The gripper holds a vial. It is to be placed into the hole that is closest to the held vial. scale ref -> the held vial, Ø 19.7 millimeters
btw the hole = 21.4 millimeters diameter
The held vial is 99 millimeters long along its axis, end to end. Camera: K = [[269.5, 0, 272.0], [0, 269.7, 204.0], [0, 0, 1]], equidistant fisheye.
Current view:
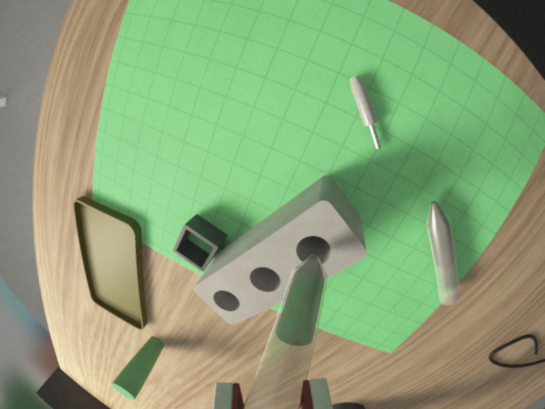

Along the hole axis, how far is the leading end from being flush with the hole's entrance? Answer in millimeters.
6.9 mm
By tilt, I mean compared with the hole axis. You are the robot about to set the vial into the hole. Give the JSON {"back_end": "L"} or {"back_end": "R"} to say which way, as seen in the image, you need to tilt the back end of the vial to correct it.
{"back_end": "R"}
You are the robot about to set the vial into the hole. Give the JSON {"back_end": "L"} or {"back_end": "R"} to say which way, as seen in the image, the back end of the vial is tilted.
{"back_end": "L"}
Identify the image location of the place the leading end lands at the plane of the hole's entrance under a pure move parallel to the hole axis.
[315, 251]
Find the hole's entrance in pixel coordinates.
[313, 251]
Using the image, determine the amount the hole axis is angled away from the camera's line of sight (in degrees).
32°
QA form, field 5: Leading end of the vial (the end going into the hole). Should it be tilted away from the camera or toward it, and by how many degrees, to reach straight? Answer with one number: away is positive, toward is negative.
7°
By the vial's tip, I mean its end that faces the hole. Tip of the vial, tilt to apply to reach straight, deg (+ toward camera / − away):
-7°
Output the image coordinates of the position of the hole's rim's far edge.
[311, 265]
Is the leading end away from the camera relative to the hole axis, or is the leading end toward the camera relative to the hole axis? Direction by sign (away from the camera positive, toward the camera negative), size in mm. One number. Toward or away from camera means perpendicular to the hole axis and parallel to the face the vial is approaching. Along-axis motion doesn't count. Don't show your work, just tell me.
-0.3
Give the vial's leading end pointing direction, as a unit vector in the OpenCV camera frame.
[0.27, -0.48, 0.84]
